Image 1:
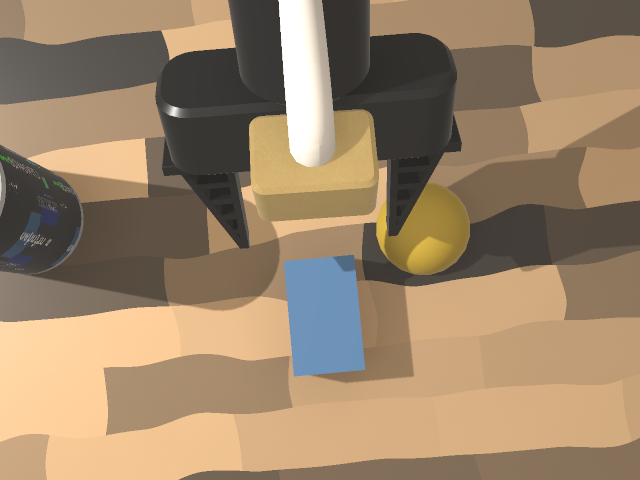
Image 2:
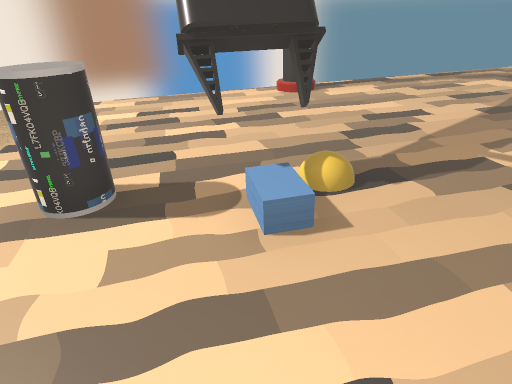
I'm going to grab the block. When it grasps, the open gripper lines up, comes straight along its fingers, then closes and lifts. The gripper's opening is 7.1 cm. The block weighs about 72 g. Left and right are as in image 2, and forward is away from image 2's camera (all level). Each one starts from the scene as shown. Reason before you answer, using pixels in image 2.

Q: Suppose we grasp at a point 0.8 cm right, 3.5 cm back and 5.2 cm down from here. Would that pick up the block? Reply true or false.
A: Open fingertips: (234, 185) and (315, 174)
Their height above the table: 2.7 cm
Way in: clear.
The fingers overlap it by 0.6 cm from their tips.
Width at the pads: 4.0 cm
Once gripped, the pads press on it head-on.
Weight: about 72 g
Center of mass: (277, 195)
The pads can hold that.
Answer: true

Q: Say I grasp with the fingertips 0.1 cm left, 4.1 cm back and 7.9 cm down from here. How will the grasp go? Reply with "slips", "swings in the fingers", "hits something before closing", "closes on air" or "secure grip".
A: Open fingertips: (225, 218) and (305, 206)
Their height above the table: 0.0 cm
Way in: a finger hits the table at (303, 203).
Answer: hits something before closing

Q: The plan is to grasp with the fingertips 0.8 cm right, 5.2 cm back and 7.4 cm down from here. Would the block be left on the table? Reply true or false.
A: Open fingertips: (234, 218) and (316, 206)
Their height above the table: 0.5 cm
Way in: clear.
The fingers overlap it by 3.4 cm from their tips.
Width at the pads: 4.0 cm
Once gripped, the pads press on it head-on.
Weight: about 72 g
Center of mass: (277, 195)
The pads can hold that.
Answer: false
